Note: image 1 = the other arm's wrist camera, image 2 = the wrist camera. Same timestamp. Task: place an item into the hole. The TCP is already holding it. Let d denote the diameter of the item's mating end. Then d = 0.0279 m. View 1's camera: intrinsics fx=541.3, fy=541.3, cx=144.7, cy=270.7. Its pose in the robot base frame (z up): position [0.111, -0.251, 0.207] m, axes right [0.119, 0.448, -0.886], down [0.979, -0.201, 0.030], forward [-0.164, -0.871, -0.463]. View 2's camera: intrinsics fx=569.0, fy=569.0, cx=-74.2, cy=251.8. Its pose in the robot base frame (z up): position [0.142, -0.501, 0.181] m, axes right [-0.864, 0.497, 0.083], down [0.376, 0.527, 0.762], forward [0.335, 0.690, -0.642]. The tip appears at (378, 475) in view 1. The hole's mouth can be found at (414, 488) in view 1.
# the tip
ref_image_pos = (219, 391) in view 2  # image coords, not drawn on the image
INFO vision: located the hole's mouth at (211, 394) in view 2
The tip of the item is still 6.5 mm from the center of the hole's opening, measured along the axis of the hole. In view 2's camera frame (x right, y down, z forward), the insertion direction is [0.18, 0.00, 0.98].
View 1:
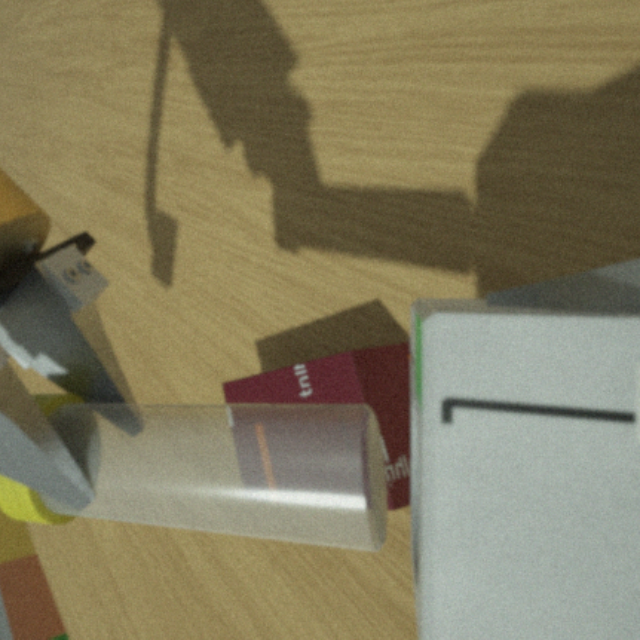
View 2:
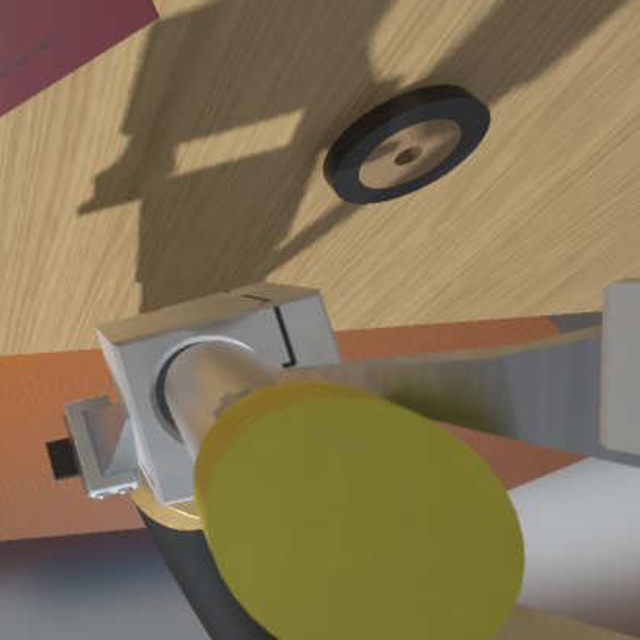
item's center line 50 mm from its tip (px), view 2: (267, 442)

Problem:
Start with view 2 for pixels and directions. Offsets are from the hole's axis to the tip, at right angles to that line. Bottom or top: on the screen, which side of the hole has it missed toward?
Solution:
top

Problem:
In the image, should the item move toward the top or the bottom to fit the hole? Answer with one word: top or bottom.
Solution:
bottom
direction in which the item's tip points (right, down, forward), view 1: [0.87, -0.11, -0.47]
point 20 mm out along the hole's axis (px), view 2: (237, 413)
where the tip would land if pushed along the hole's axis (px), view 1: (414, 480)
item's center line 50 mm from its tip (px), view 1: (158, 462)

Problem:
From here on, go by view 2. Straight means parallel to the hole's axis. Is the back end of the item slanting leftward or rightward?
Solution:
It slants leftward.

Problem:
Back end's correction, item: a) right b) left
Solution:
a
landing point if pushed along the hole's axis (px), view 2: (211, 385)

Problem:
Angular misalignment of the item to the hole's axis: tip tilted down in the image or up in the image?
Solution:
down

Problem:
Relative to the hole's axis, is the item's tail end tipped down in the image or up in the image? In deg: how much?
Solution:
up, 2°

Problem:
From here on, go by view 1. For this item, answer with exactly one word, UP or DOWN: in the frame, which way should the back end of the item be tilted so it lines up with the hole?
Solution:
UP

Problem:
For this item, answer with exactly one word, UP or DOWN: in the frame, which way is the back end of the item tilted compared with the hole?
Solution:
DOWN

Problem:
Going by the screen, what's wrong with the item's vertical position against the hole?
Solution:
It's high

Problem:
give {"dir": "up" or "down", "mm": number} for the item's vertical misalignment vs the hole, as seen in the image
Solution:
{"dir": "up", "mm": 1}
